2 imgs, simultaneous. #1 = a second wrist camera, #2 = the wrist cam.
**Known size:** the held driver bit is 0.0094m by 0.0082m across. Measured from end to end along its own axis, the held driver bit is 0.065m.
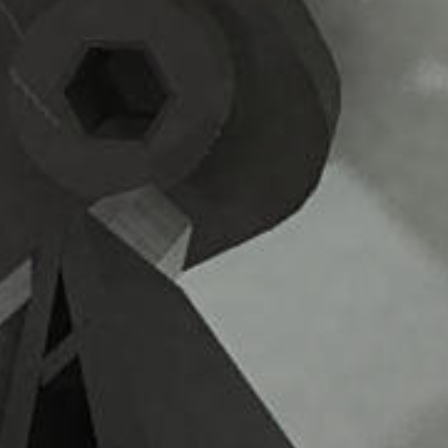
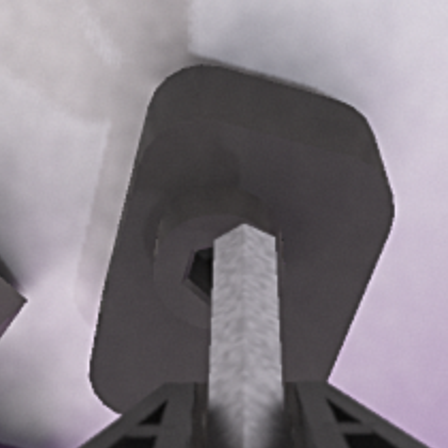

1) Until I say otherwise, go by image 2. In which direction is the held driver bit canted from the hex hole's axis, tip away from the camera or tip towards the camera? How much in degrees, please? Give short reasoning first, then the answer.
If it were straight, the held driver bit would be seen about 28° from end-on
It's seen about 32° from end-on
Its rear end leans 32 - 28 = 4° away from the camera, so its tip points towards the camera
Final answer: towards, 4°

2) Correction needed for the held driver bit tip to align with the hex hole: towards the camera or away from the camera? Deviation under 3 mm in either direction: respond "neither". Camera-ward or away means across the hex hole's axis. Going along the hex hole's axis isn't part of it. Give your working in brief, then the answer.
Image 2: tip at (245, 251), hex hole at (219, 274)
Image 1: tip at (142, 235), hex hole at (113, 96)
Let g be the gap along the axis, d the offset away from image 2's camera, and s the offset to the right in image 2
s ≈ 3.9 mm
In image 2 it looks -3.1 mm out along the axis: 0.49 g + 0.87 d - 0.02 s = -3.1
In image 1 it looks 10.2 mm across the axis (right is positive): -1.0 d = 10.2
Solving: g = 11.9 mm, d = -10.2 mm
Final answer: away

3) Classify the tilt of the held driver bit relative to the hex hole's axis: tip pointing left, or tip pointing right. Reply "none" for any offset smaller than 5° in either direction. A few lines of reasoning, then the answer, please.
Tip at (245, 251)
30 mm back along its center line: (246, 390)
If it were straight, that would be at (250, 377)
The difference has a component of 4.4 px left
At about 8.76 px/mm, that's 4.4 / 8.76 = 0.5 mm
Its rear end leans asin(0.5 / 30) = 1° that way, so its tip points right
Final answer: none

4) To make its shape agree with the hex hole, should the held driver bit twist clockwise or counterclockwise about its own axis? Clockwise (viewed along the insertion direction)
clockwise

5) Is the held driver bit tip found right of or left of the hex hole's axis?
right
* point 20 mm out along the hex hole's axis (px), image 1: (70, 139)
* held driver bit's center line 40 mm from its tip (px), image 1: (22, 360)
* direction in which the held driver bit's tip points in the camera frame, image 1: [0.26, -0.21, 0.94]
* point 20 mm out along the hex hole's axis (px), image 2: (218, 346)
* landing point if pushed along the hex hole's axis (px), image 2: (244, 212)
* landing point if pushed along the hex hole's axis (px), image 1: (162, 202)
